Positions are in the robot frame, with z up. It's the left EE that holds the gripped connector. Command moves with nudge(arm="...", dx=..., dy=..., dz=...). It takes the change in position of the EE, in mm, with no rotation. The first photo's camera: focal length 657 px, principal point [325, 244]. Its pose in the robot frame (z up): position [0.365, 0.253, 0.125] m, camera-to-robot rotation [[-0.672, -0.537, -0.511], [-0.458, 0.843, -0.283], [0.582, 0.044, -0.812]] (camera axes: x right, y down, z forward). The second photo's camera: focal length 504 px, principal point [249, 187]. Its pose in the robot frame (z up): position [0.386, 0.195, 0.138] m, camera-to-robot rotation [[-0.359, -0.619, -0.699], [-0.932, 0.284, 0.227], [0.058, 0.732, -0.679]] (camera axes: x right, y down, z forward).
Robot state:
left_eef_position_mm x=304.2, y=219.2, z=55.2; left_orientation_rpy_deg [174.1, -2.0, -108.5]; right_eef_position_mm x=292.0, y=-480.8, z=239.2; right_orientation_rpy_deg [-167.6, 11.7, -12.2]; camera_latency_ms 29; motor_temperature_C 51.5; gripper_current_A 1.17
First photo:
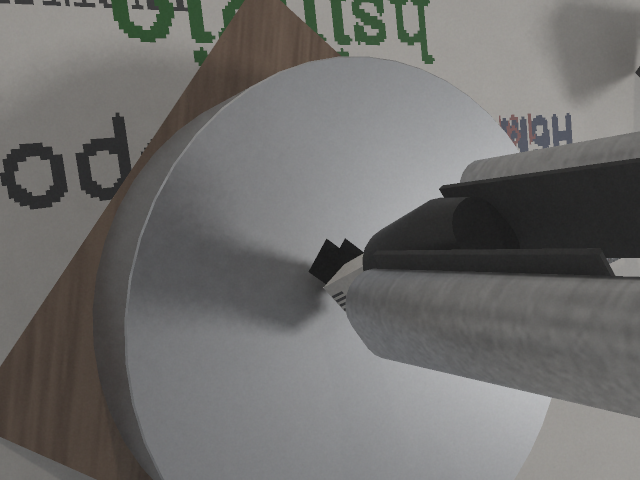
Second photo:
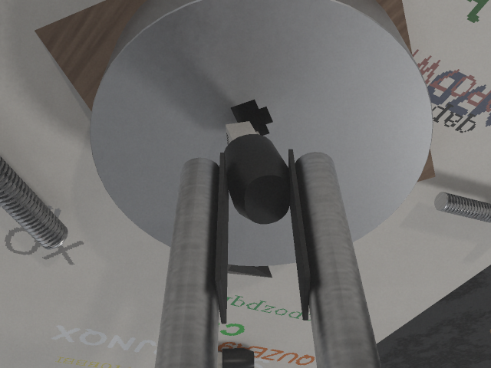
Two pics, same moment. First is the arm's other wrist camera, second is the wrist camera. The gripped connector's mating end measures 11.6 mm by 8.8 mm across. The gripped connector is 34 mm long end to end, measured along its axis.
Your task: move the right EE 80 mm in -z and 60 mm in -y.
nudge(arm="right", dx=0.0, dy=-60.0, dz=-80.0)
